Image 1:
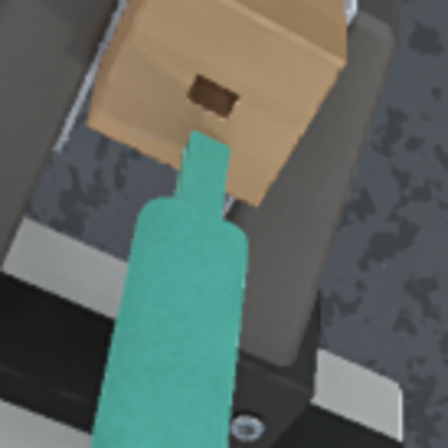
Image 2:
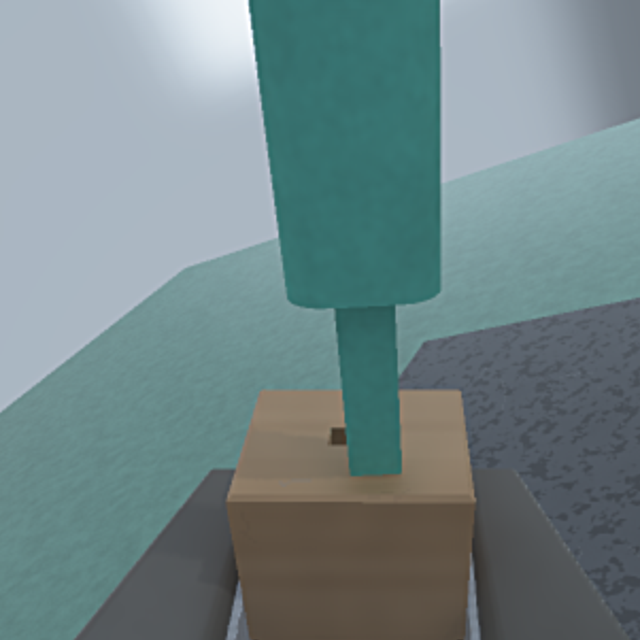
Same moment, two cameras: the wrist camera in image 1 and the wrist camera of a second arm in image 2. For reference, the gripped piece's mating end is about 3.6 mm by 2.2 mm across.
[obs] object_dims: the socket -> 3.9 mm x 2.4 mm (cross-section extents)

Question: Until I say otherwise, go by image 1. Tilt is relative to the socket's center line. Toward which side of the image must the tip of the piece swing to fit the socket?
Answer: Left

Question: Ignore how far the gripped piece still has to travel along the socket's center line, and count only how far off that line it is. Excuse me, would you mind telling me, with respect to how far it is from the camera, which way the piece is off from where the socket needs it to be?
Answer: Too far from the camera

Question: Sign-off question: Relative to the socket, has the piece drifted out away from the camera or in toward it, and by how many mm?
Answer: Out away from the camera, 4.5 mm

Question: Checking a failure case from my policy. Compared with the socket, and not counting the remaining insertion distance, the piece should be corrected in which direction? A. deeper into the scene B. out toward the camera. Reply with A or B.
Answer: B
